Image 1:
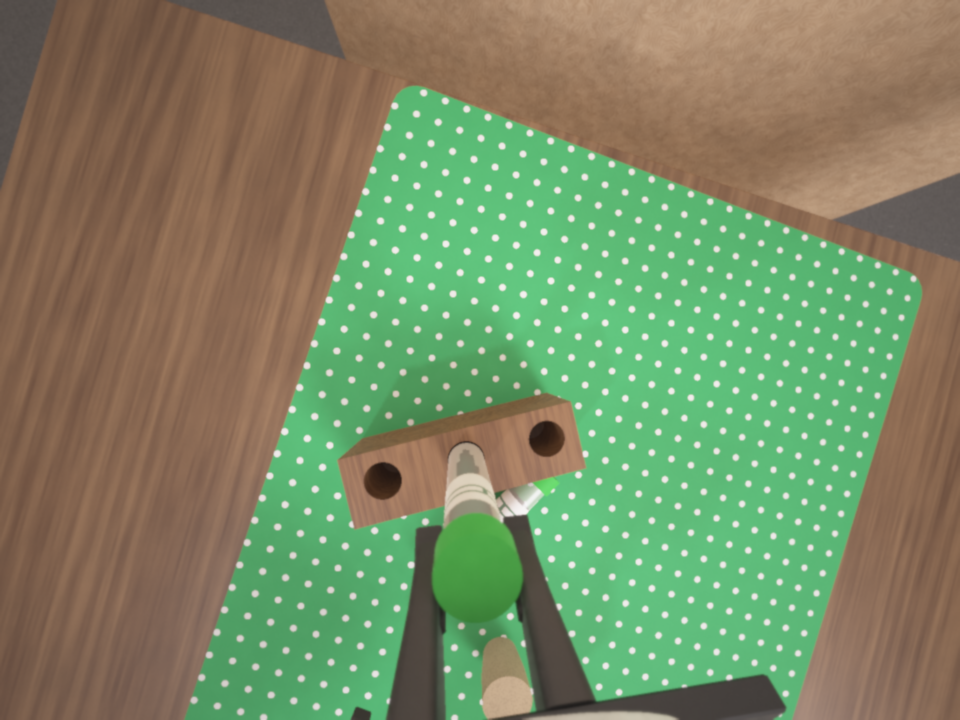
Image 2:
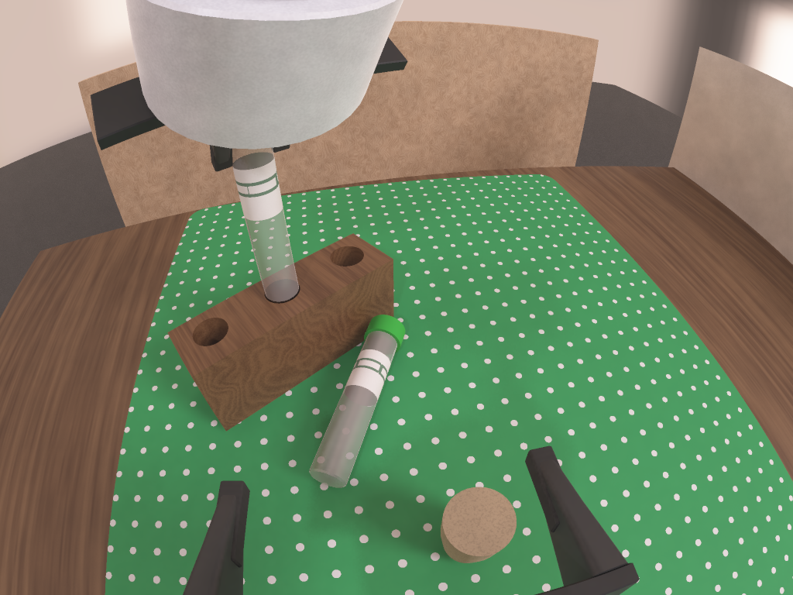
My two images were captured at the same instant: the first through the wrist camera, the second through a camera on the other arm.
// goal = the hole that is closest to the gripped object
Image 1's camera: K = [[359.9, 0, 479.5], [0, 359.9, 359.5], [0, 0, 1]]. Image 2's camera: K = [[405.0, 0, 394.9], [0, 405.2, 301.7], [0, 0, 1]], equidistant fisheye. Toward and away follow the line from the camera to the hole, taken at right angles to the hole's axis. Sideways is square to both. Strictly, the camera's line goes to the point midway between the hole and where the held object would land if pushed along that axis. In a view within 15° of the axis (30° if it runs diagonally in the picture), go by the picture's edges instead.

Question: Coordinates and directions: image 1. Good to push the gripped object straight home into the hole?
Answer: Yes. It's lined up and straight, so push it straight in.
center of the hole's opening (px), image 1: (466, 459)
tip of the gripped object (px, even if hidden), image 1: (466, 460)
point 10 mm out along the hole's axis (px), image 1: (466, 464)
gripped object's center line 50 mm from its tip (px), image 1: (469, 494)
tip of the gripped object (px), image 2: (282, 290)
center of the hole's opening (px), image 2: (282, 290)
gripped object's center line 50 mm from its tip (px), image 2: (264, 215)
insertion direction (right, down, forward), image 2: [0.00, 0.73, 0.68]
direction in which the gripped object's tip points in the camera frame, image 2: [0.01, 0.73, 0.69]
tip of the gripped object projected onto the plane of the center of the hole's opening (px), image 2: (282, 291)
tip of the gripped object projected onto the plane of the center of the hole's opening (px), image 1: (466, 460)
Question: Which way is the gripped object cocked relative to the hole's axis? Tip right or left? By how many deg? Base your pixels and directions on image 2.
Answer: 0°
